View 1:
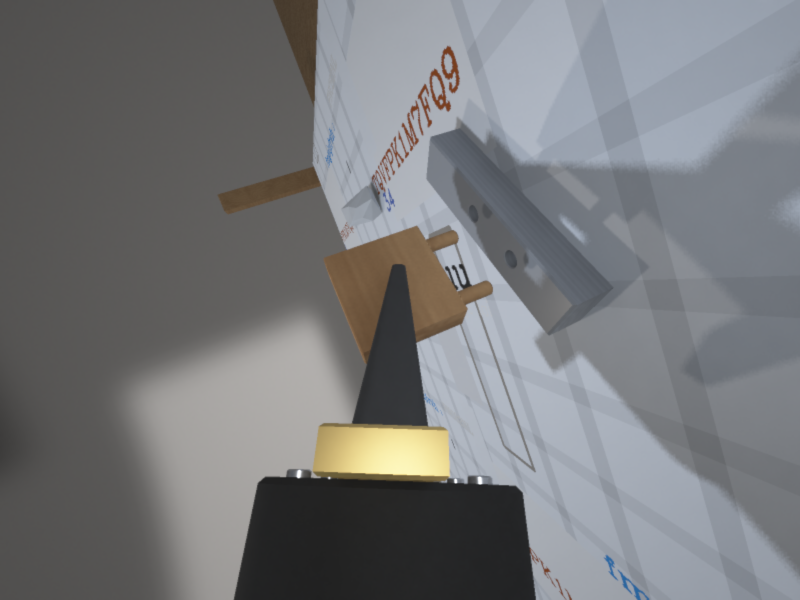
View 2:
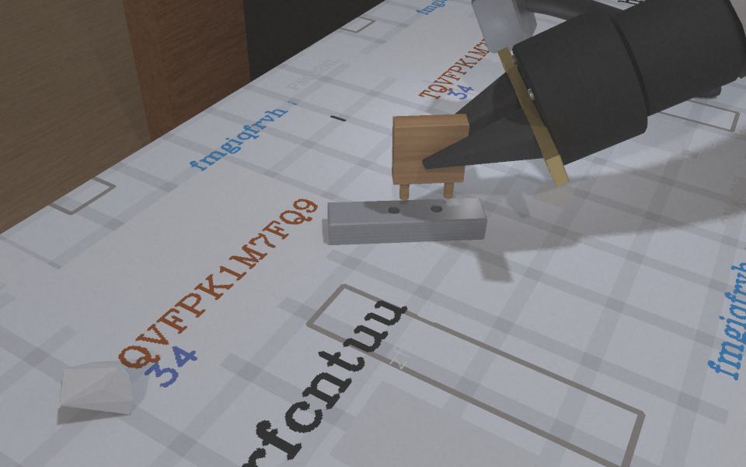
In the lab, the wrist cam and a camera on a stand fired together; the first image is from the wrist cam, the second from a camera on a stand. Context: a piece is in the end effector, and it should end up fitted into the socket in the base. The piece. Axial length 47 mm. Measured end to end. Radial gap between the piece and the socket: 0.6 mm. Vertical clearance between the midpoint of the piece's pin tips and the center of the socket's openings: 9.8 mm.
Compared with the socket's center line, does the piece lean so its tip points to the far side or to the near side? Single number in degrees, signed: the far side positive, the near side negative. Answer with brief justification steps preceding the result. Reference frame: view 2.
If it were straight, the piece would be seen about 54° from end-on
It's seen about 53° from end-on
Its tail end leans 54 - 53 = 1° to the near side, so its tip points to the far side
Final answer: 1
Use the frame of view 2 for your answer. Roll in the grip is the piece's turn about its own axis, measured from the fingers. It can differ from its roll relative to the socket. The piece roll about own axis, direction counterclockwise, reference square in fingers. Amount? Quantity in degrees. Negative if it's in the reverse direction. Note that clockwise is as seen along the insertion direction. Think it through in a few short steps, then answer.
Across its tip, its midline runs from (399, 198) to (452, 196)
Square in the fingers, that would run from (399, 198) to (452, 196)
So it's rolled about 0°
Final answer: 0
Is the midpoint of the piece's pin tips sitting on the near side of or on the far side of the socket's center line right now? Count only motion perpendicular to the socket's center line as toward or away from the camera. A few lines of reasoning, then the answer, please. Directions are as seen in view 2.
View 2: tip at (426, 197), socket at (415, 209)
View 1: tip at (472, 260), socket at (490, 235)
Let g be the gap along the axis, d the offset away from view 2's camera, and s the offset to the right in view 2
s ≈ 5.2 mm
In view 2 it looks 6.6 mm out along the axis: 0.8 g + 0.6 d - 0.01 s = 6.6
In view 1 it looks 8.4 mm out along the axis: 0.85 g - 0.48 d - 0.19 s = 8.4
Solving: g = 9.9 mm, d = -2.1 mm
Final answer: near side
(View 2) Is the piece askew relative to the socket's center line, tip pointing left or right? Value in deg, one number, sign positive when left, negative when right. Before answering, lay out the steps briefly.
Tip at (426, 197)
30 mm back along its center line: (429, 149)
If it were straight, that would be at (430, 148)
The difference has a component of 1.8 px left
At about 2.02 px/mm, that's 1.8 / 2.02 = 0.9 mm
Its tail end leans asin(0.9 / 30) = 2° that way, so its tip points right
Final answer: -2
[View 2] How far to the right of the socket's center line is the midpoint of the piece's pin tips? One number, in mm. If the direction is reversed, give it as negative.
5.2
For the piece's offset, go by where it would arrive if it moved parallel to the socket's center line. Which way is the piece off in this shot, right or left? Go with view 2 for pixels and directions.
It's off to the right.
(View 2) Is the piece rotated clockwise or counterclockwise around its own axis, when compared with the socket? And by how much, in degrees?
2° clockwise
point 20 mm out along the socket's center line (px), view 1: (440, 254)
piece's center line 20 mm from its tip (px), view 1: (419, 280)
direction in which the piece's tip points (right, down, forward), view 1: [0.91, -0.36, 0.19]
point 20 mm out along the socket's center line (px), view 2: (417, 178)
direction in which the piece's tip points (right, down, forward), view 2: [0.00, 0.76, 0.65]
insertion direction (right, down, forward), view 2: [-0.03, 0.78, 0.63]
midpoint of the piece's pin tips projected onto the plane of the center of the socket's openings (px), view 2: (424, 212)
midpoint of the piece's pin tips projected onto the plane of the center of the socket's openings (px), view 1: (495, 250)
